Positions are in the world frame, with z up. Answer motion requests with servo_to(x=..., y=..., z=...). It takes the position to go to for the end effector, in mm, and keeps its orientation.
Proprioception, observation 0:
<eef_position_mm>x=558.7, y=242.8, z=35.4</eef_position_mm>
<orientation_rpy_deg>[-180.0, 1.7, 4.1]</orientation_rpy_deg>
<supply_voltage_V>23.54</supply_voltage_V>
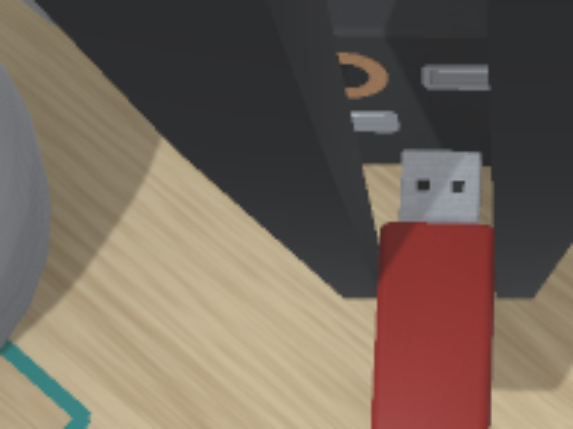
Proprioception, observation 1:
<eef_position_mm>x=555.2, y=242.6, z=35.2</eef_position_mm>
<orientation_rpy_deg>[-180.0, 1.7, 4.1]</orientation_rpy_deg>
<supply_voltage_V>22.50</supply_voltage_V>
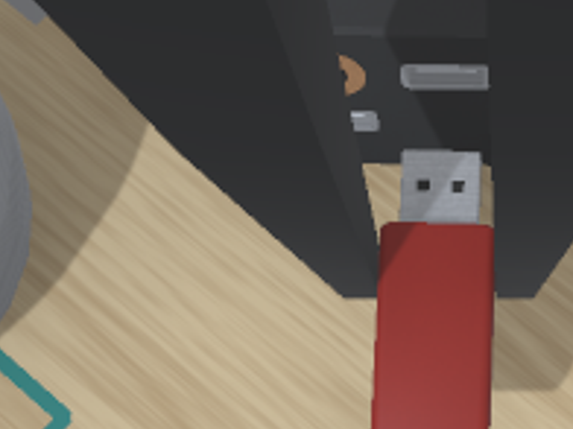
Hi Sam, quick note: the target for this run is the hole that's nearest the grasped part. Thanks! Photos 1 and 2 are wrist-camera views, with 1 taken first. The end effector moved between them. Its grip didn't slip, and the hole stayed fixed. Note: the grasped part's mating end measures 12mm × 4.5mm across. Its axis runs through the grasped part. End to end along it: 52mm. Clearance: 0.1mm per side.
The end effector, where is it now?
x=555.2, y=242.6, z=35.2
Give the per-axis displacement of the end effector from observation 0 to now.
x=-3.5, y=-0.2, z=-0.2
